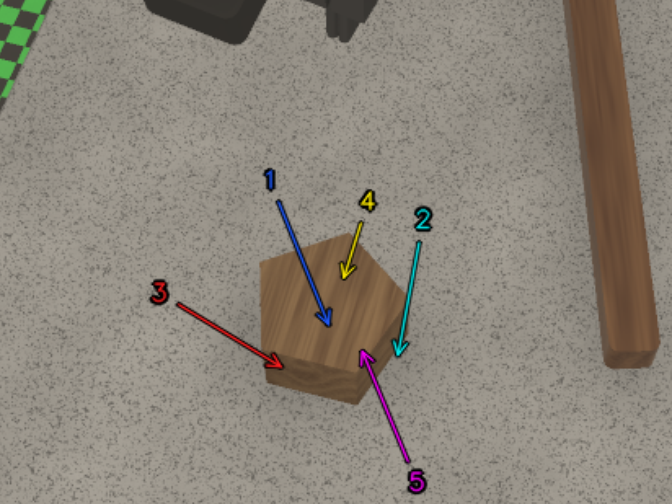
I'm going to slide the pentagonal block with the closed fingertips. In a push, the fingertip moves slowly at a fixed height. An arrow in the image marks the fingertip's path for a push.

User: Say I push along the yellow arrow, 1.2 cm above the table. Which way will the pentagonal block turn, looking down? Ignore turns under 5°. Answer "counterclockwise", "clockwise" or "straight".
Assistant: straight
